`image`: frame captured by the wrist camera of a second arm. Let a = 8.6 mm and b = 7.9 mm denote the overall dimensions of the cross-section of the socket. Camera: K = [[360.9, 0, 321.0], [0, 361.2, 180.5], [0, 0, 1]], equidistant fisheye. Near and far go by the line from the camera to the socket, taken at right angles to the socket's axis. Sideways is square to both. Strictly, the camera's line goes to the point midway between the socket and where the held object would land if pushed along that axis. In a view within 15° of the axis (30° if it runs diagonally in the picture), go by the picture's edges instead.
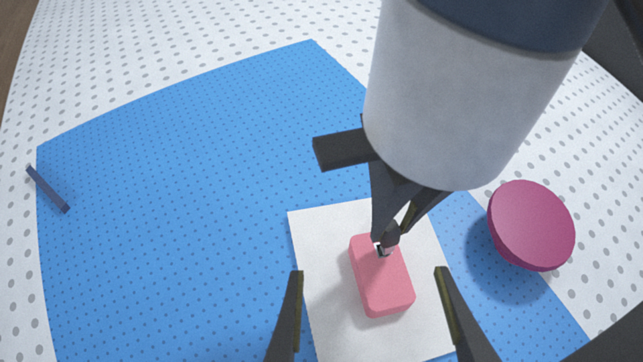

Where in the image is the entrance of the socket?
[383, 249]
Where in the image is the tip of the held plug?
[387, 247]
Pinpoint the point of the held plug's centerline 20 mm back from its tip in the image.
[389, 233]
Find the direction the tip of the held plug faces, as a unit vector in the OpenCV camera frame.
[0.11, 0.58, 0.81]
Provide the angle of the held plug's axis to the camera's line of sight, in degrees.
25
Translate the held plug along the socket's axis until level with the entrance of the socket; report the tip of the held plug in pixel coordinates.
[387, 249]
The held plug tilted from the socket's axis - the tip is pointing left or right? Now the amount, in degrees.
6° right
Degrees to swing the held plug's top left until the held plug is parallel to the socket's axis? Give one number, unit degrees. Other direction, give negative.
-6
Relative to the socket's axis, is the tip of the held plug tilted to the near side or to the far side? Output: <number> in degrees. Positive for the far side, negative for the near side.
4
